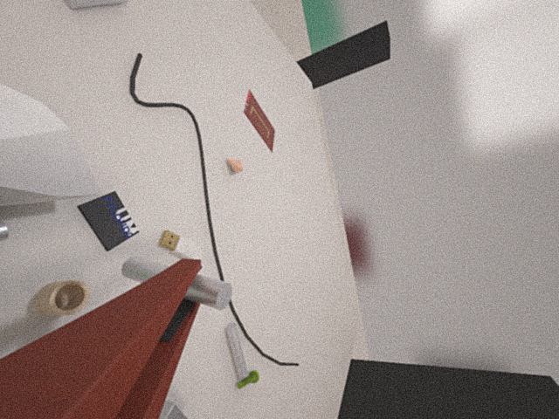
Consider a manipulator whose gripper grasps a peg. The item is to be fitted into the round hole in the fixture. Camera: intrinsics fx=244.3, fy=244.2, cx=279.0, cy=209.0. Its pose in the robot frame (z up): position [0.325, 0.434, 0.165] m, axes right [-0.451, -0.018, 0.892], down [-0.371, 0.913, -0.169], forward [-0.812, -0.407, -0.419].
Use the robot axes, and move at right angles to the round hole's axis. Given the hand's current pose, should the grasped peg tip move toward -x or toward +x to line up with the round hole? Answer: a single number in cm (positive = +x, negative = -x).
0.24

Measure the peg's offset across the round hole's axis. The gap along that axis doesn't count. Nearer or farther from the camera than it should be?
farther

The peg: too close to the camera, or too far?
Too far

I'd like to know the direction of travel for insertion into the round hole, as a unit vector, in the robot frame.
[0.00, 0.00, -1.00]

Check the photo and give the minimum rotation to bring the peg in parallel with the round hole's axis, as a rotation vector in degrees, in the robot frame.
[15, 8, 0]

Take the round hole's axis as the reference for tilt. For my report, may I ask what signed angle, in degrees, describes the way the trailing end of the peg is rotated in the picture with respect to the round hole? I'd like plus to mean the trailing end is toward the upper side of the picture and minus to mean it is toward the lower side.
-16°

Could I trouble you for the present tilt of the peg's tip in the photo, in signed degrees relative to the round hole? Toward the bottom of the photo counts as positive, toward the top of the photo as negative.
-16°

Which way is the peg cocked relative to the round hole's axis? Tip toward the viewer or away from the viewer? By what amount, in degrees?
toward, 5°

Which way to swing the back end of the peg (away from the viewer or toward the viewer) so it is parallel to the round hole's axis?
toward

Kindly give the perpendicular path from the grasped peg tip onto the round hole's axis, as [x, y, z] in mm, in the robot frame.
[2.4, 12.6, 0.0]

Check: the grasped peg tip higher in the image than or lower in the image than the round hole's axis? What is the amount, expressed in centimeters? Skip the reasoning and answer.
higher, 1.19 cm

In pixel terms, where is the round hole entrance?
(71,297)

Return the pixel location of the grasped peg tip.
(132,267)

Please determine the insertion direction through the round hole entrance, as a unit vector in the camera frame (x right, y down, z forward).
[-0.89, 0.17, 0.42]

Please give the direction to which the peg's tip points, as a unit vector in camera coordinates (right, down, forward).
[-0.91, -0.12, 0.39]

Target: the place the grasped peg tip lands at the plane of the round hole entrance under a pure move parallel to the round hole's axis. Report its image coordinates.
(85,272)

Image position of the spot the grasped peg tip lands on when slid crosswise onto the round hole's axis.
(119,295)
